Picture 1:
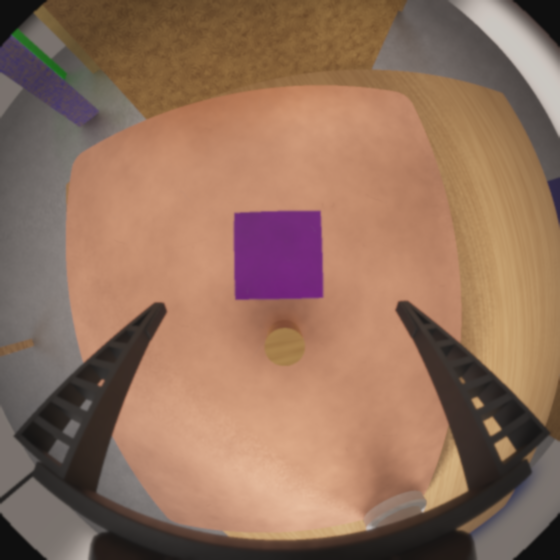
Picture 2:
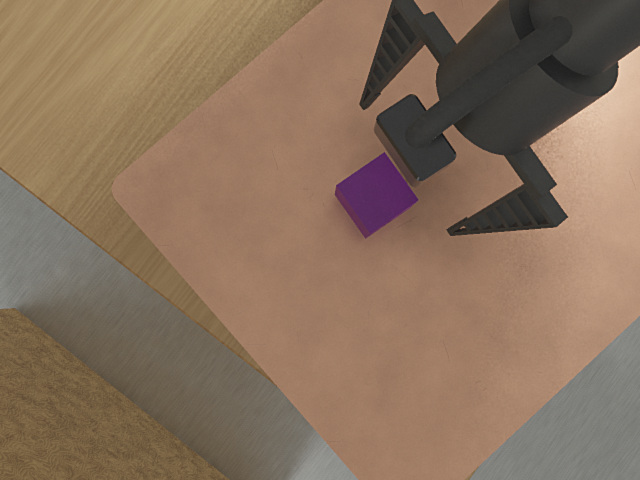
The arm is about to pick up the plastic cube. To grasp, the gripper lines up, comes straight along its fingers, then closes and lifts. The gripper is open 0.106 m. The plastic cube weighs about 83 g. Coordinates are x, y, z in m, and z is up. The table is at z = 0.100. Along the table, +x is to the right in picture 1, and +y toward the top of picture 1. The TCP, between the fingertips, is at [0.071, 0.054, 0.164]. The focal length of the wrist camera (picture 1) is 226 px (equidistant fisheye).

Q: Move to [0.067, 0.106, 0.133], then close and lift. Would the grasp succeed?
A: Yes

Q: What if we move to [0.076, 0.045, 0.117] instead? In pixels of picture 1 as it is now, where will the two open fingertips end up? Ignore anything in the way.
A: [208, 312] and [368, 310]

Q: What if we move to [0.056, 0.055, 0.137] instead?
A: [167, 299] and [350, 299]

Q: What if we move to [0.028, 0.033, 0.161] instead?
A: [111, 340] and [304, 353]

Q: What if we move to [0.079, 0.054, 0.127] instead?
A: [206, 298] and [378, 297]

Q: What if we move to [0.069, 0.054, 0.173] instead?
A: [154, 309] and [403, 308]

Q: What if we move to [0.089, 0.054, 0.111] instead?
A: [229, 296] and [382, 294]

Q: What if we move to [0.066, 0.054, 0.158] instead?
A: [163, 304] and [380, 303]
